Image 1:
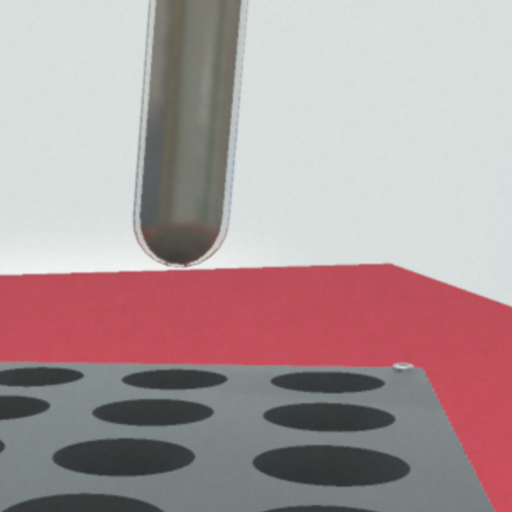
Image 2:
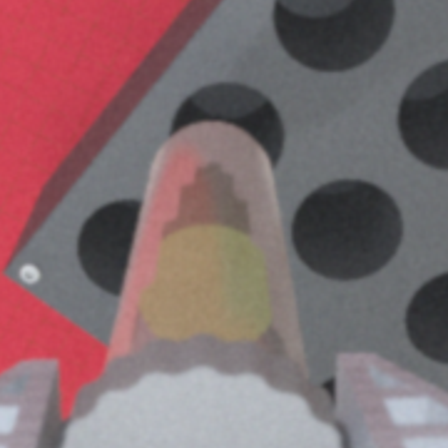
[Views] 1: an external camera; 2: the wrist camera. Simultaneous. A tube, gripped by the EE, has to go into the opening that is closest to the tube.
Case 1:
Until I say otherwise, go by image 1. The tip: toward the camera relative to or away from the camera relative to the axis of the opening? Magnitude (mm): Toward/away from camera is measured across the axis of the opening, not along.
away, 4.2 mm

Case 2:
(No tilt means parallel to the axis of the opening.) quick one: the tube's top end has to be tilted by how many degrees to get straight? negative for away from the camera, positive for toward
+2°
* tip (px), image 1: [176, 267]
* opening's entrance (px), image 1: [174, 379]
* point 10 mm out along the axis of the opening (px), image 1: [173, 342]
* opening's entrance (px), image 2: [226, 137]
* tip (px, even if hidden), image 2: [211, 168]
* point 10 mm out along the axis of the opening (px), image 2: [226, 151]
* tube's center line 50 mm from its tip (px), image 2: [209, 240]
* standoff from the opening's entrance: 29.9 mm
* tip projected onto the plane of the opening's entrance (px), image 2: [214, 125]
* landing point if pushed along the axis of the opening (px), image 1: [178, 376]
